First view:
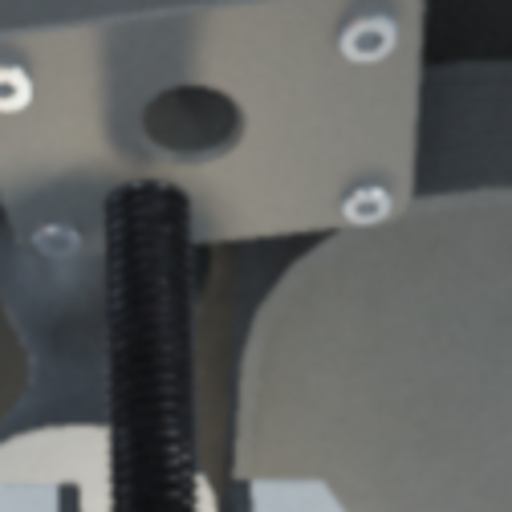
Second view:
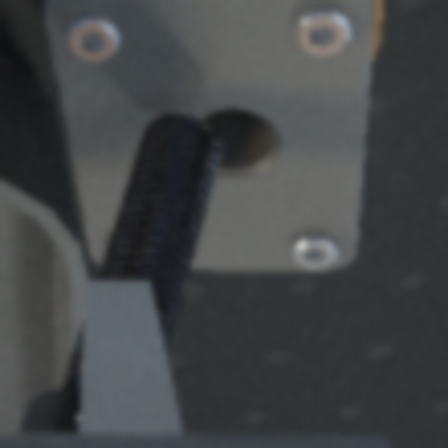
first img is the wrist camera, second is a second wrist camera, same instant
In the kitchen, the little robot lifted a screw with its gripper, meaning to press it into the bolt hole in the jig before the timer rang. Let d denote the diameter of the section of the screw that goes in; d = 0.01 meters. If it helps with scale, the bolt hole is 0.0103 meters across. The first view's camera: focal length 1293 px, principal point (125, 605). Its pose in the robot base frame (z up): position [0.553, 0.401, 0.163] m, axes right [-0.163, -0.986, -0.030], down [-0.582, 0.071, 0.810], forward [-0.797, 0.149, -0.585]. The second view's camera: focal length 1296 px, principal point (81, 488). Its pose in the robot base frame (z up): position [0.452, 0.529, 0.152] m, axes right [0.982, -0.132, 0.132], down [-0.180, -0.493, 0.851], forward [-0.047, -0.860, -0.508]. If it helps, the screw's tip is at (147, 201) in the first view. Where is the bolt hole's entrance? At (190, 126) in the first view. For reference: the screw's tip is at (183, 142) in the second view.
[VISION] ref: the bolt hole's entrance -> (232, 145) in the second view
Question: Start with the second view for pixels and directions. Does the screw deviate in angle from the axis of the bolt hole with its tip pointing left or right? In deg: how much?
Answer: right, 8 degrees

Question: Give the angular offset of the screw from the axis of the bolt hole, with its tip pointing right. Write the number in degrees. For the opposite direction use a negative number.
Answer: 8

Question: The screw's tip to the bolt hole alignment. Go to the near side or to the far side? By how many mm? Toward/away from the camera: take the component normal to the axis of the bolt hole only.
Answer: far side, 5.0 mm

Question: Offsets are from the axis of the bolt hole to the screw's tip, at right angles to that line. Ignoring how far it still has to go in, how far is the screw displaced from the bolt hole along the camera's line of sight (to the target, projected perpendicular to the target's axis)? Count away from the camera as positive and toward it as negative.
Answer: -5.0 mm

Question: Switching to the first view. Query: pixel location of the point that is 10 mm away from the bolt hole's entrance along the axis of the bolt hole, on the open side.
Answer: (193, 201)

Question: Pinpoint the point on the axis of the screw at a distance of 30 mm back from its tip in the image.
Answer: (153, 455)

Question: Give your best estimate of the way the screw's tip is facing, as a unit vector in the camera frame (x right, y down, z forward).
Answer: [-0.02, -0.97, 0.24]

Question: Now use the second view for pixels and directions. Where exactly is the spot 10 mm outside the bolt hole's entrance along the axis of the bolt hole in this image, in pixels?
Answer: (227, 207)

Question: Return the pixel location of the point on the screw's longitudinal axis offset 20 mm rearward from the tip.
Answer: (144, 273)

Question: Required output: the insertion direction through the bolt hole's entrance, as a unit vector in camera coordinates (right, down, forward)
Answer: [0.11, -0.87, 0.48]

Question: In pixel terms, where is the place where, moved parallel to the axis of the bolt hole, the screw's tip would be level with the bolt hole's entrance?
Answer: (185, 112)

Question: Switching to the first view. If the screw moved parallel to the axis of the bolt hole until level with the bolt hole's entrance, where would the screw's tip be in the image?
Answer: (146, 166)

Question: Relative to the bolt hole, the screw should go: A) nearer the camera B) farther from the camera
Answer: A

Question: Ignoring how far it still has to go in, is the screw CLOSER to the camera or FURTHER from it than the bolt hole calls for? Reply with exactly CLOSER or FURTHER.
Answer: FURTHER
